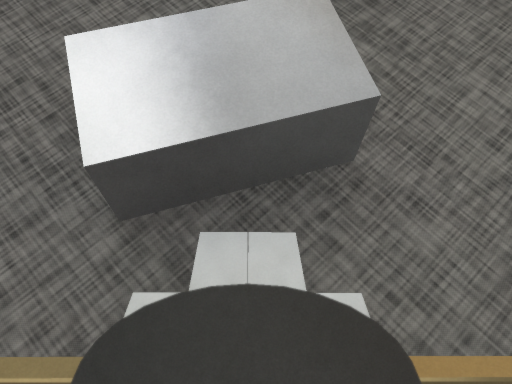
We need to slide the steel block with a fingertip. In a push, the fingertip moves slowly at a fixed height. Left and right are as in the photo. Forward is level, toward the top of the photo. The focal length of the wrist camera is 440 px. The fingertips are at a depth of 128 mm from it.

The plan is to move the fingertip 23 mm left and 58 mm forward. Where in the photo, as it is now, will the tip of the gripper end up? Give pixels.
[184, 91]

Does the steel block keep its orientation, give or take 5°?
No.
